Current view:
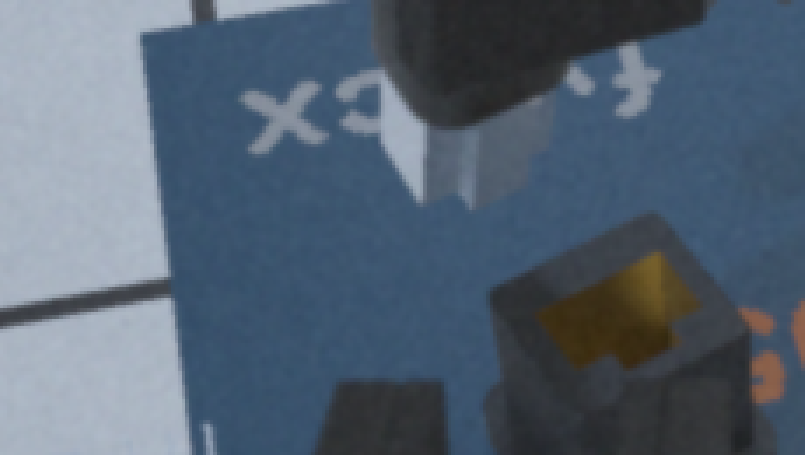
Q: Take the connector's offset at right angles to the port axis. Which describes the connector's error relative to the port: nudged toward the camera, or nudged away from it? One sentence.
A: It's nudged away from the camera.
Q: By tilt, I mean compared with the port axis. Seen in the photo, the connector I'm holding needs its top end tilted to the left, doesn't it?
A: Yes
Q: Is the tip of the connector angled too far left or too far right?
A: Too far left
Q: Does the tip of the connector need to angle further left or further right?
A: Further right
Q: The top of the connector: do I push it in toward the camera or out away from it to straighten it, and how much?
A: Out away from the camera, 14.1 degrees
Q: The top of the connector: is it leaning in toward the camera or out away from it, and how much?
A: In toward the camera, 14.1 degrees
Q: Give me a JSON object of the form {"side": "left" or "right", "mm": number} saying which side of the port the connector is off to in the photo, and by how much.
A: {"side": "left", "mm": 10.5}
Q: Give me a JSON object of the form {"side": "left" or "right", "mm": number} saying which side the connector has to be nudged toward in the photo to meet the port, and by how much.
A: {"side": "right", "mm": 10.5}
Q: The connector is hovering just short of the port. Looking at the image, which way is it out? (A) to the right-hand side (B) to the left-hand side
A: B
